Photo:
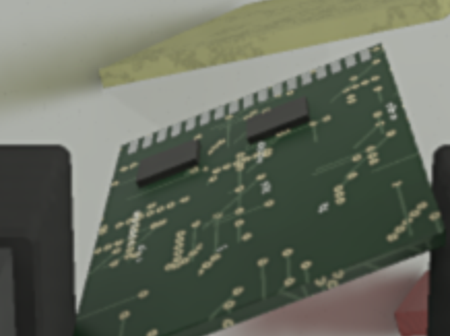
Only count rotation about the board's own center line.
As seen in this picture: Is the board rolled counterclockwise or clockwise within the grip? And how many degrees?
counterclockwise, 23 deg
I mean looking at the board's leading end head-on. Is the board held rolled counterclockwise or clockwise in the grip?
clockwise
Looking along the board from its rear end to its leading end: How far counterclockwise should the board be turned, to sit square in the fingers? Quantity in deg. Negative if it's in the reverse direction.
-23
